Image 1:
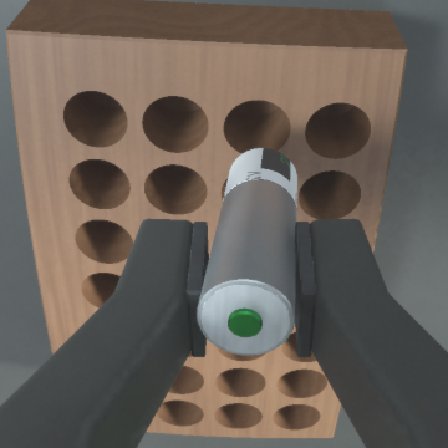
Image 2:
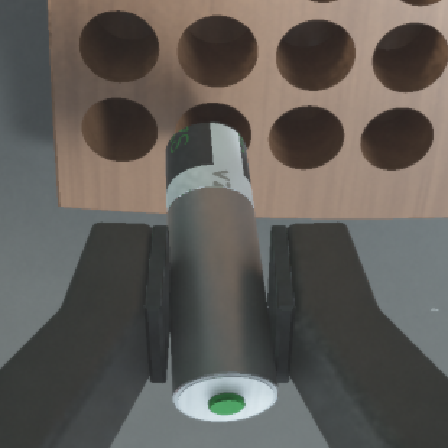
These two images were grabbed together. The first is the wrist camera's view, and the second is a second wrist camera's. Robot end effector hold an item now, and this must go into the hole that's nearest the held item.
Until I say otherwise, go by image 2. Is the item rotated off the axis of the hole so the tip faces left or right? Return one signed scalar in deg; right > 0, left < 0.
-4
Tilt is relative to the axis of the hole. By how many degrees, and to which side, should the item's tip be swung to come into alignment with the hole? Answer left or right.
4 degrees, right
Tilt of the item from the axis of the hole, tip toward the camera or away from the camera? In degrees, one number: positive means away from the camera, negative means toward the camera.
-10
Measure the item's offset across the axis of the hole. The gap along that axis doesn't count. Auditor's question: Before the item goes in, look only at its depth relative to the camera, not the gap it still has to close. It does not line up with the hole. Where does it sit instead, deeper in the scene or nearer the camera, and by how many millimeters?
Nearer the camera, 4.6 mm
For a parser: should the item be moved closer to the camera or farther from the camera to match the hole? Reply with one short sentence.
It should be moved farther from the camera.
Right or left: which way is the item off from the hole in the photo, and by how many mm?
Left, 1.3 mm
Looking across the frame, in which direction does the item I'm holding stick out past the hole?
To the left.
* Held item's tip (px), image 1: (263, 178)
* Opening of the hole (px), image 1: (257, 129)
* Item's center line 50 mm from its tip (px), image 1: (245, 320)
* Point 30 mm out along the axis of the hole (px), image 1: (258, 212)
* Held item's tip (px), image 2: (205, 150)
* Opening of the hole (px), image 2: (213, 135)
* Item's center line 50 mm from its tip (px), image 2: (226, 400)
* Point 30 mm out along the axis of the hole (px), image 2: (211, 233)
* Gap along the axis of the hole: 12.5 mm
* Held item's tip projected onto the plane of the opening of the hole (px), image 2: (206, 114)
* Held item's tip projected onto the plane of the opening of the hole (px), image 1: (262, 146)
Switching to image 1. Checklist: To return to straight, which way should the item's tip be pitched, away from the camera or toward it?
The tip should be pitched 10° toward the camera.
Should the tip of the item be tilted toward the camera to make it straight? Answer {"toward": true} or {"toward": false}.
{"toward": true}
